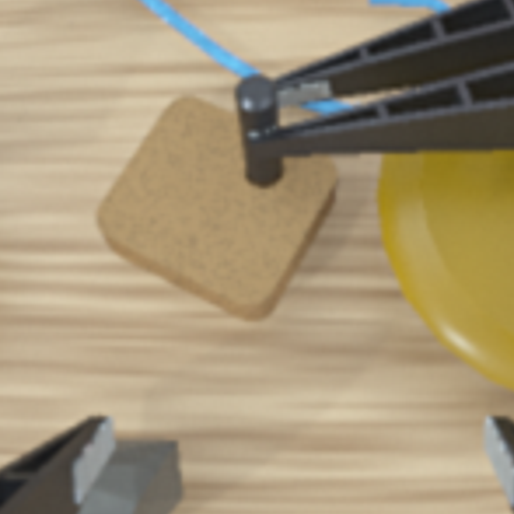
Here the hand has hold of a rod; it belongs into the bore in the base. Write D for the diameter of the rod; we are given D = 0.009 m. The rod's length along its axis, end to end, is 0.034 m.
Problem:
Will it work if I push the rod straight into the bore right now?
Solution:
Yes. It's lined up and straight, so slide it straight in.
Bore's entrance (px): [264, 170]
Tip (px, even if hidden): [264, 167]
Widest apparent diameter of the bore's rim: 41 px
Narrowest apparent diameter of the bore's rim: 36 px
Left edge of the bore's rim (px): [243, 172]
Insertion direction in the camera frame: [-0.01, 0.37, 0.93]
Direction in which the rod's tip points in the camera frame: [-0.01, 0.37, 0.93]
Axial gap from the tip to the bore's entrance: 2 mm
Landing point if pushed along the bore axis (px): [264, 171]
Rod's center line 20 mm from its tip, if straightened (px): [259, 124]
